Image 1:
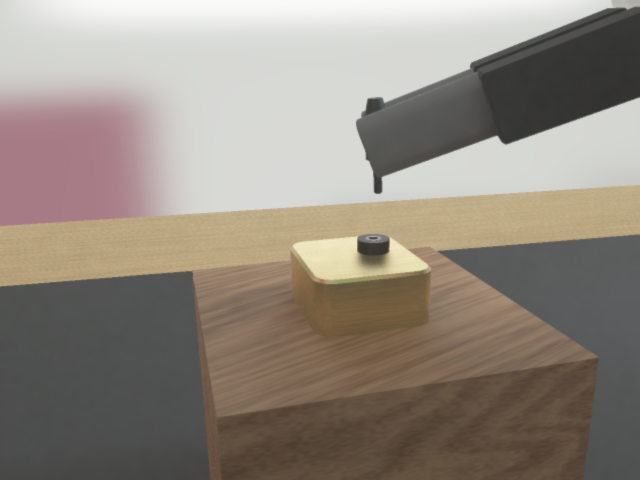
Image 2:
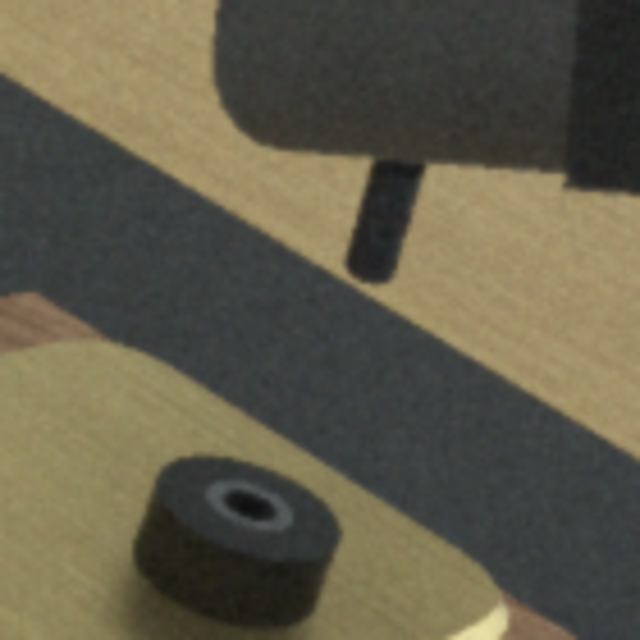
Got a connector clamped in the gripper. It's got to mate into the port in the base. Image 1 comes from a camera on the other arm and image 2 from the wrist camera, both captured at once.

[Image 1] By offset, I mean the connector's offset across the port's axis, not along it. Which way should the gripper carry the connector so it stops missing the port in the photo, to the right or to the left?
It should carry it to the left.
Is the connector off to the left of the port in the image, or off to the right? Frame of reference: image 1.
It's off to the right.
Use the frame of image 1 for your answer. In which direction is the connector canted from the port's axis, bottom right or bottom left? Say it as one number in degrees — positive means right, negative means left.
2
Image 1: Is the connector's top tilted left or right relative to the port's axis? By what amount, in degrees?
2° left
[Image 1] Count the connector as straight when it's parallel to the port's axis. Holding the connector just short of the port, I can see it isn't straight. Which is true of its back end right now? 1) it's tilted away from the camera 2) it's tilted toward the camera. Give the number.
2
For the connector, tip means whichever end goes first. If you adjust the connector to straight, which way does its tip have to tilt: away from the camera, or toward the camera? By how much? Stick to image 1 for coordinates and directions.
Toward the camera, 4 degrees
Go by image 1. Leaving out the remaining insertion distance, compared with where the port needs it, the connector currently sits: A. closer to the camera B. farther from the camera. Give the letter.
B
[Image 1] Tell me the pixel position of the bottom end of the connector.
[378, 193]
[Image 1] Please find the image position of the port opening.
[373, 238]
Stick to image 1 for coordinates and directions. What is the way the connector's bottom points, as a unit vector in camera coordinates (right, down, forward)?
[0.07, 0.94, 0.35]
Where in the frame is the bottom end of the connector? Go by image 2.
[366, 277]
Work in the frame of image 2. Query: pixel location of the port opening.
[249, 506]
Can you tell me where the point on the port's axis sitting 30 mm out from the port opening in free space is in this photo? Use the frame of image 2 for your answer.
[397, 105]
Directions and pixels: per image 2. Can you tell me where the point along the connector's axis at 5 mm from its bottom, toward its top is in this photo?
[386, 207]
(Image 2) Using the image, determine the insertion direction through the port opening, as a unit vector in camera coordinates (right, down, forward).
[-0.34, 0.92, 0.21]
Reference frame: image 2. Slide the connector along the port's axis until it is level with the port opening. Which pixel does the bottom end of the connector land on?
[276, 519]
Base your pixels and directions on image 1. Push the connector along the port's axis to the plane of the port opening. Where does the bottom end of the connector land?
[377, 237]
